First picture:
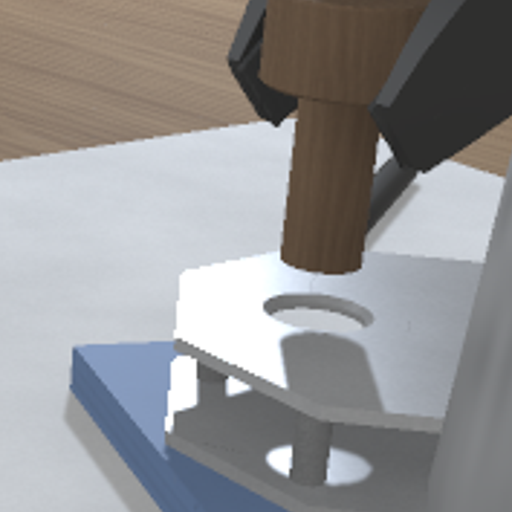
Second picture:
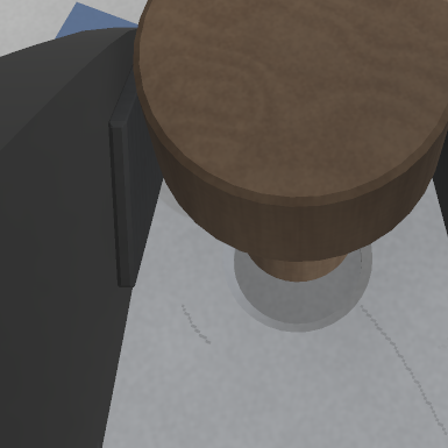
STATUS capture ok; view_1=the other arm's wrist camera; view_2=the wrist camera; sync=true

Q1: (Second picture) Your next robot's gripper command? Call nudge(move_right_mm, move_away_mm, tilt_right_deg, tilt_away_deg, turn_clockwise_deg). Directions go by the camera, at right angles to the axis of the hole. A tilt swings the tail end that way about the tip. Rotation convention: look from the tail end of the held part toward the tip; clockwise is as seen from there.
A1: nudge(0.0, -0.8, 0, 0, 0)
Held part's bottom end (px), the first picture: x=320, y=260
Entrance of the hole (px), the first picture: x=318, y=312
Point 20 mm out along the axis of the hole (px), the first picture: x=334, y=181
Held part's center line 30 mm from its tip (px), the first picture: x=346, y=58
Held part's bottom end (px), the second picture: x=297, y=224
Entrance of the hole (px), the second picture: x=297, y=256
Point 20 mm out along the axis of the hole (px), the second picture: x=297, y=191
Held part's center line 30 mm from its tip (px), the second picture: x=297, y=101
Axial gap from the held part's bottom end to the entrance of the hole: 8.1 mm
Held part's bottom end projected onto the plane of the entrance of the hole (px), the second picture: x=297, y=248
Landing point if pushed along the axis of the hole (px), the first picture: x=314, y=312
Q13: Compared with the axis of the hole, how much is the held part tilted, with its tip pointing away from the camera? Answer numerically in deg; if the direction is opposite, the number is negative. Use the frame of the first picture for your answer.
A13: 0.0
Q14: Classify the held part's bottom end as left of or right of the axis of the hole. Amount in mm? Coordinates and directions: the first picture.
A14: Left, 0.6 mm
